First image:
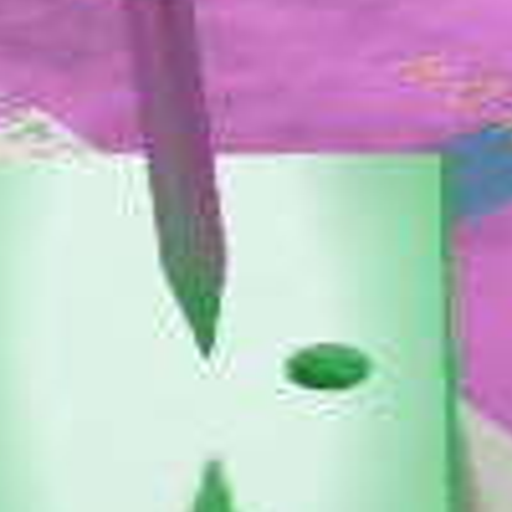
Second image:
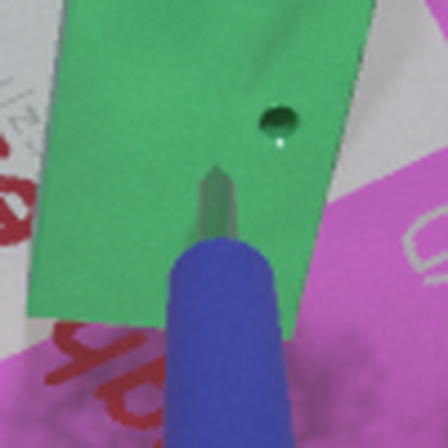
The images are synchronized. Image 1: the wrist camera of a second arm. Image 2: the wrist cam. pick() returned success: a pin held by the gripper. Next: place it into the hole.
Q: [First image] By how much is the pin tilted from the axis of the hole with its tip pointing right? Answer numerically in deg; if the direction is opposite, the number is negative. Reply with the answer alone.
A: 5

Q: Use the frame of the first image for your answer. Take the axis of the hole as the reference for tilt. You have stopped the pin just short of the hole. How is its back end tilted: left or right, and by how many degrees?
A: Left, 5°

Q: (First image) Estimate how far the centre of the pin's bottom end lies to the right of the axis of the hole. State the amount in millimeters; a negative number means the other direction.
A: -10

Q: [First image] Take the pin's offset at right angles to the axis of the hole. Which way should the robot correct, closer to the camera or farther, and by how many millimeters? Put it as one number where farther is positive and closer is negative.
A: +5 mm

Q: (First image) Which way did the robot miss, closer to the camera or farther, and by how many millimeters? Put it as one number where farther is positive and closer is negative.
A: -5 mm

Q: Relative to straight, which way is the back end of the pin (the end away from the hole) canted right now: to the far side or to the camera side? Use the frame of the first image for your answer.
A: Far side

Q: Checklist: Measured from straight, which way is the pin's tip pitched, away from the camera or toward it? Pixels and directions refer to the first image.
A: The tip is pitched 7° toward the camera.
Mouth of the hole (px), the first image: (328, 366)
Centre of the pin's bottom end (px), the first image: (207, 355)
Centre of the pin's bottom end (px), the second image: (215, 165)
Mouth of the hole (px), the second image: (279, 125)
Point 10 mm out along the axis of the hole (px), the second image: (288, 158)
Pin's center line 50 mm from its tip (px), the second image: (224, 346)
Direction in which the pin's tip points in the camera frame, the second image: [0.01, -0.31, 0.95]
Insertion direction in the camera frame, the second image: [-0.07, -0.43, 0.90]
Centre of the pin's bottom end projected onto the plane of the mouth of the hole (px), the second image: (212, 149)
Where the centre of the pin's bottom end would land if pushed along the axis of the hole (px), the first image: (210, 404)
